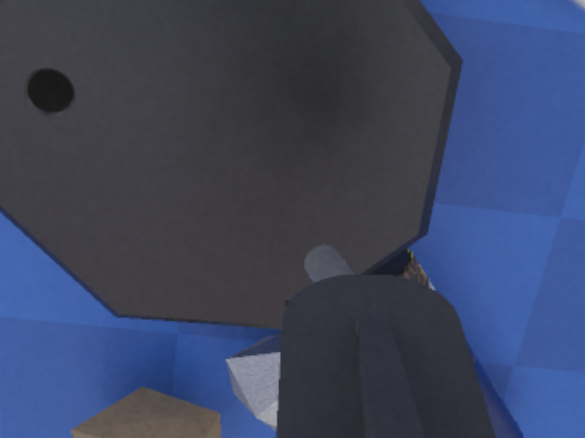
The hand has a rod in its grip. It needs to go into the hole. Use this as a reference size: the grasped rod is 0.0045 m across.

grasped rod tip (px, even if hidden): [320, 259]
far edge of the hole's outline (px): [46, 113]
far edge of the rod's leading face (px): [317, 272]
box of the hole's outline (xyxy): [26, 70, 72, 113]
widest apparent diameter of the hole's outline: 47 px
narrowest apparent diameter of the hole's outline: 41 px
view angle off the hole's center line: 23°
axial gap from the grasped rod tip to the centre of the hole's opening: 15.8 mm
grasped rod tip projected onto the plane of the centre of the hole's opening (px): [314, 203]
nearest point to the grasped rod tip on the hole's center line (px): [17, 137]
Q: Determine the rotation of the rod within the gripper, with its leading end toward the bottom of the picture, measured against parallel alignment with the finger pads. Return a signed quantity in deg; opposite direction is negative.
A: 2
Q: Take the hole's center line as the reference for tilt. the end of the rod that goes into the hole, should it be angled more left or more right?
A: right
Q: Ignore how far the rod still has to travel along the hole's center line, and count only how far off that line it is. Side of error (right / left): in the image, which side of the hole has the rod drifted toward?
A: Right
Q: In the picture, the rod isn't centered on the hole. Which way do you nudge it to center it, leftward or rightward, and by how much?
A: Leftward, 37.5 mm
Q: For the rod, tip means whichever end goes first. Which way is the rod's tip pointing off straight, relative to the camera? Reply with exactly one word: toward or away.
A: away
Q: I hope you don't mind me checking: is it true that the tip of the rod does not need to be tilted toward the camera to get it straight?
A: No
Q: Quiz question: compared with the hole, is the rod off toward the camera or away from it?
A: Away from it
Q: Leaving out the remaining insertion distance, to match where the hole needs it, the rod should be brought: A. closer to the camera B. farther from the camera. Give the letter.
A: A
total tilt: 16°
